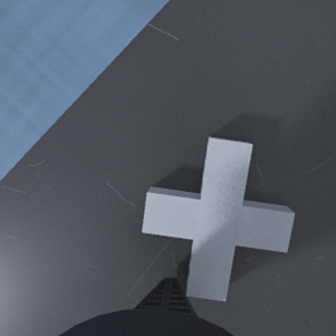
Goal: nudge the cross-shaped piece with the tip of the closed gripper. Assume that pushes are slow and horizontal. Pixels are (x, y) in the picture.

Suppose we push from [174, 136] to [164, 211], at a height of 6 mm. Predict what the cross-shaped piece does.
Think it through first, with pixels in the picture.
In the picture, it goes mostly down.
The center of mass is at [217, 218].
The push's line passes left of the center of mass.
Pushing down, left of the center of mass, turns it counterclockwise.
Answer: It slides, and turns counterclockwise by about 25° (seen from above).
